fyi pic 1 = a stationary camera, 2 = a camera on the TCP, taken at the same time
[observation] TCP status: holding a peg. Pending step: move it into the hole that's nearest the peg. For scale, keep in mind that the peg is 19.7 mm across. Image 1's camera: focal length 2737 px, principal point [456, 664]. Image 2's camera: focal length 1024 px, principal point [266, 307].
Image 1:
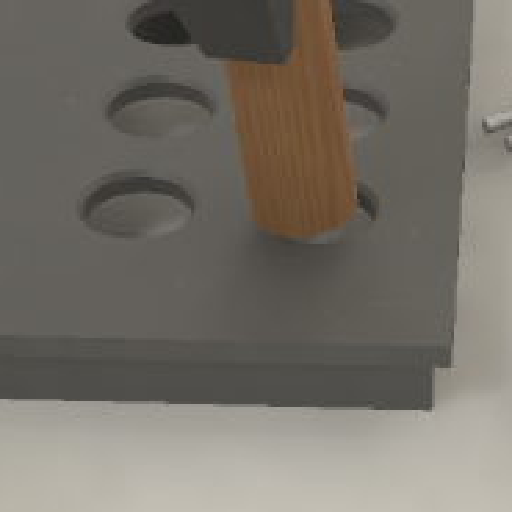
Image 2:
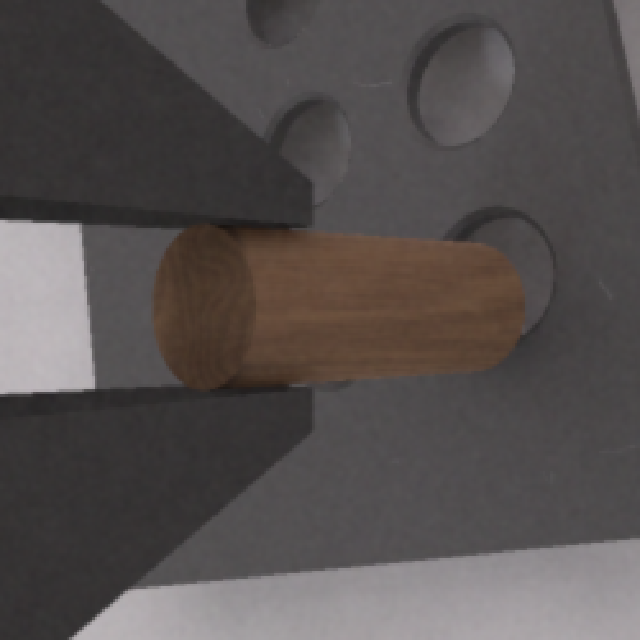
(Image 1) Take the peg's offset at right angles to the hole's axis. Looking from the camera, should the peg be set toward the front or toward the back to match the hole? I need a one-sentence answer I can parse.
It should be set toward the back.
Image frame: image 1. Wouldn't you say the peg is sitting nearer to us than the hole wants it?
Yes
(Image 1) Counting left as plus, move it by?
-3 mm
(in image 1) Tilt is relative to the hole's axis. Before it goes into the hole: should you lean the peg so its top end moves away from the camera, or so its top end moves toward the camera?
away
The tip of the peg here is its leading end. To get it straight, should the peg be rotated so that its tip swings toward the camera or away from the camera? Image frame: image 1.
Toward the camera
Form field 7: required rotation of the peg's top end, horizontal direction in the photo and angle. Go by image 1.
Right, 6°
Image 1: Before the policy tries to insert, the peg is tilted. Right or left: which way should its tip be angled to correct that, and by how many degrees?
Left, 6 degrees
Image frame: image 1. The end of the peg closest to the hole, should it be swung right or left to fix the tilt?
It should be swung left.
